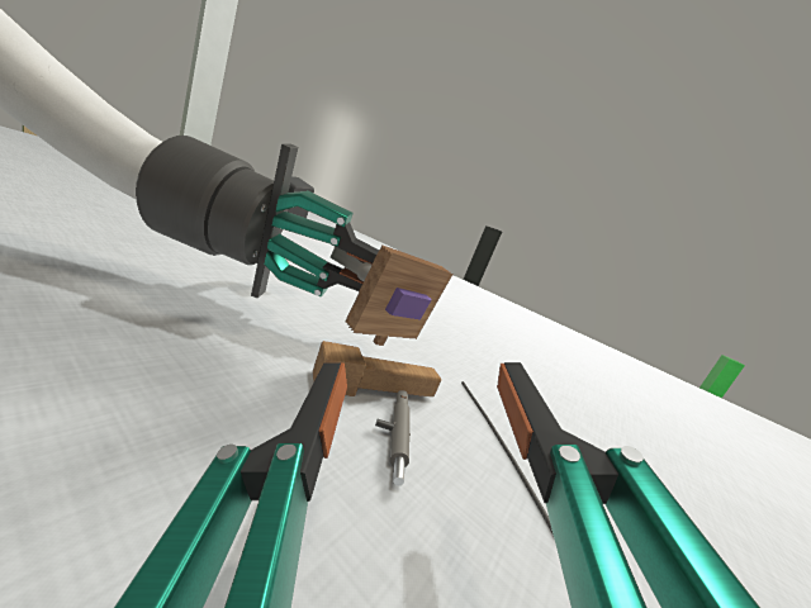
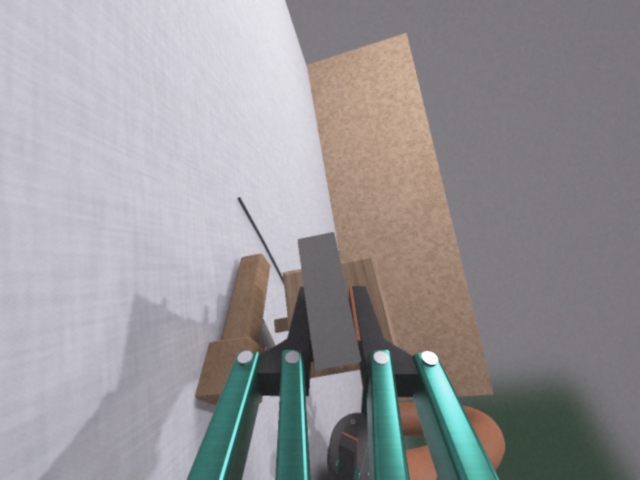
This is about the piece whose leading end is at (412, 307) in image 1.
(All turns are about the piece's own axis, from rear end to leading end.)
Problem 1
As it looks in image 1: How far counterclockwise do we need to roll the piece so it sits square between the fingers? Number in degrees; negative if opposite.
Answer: +10
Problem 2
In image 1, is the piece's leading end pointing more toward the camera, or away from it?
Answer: toward
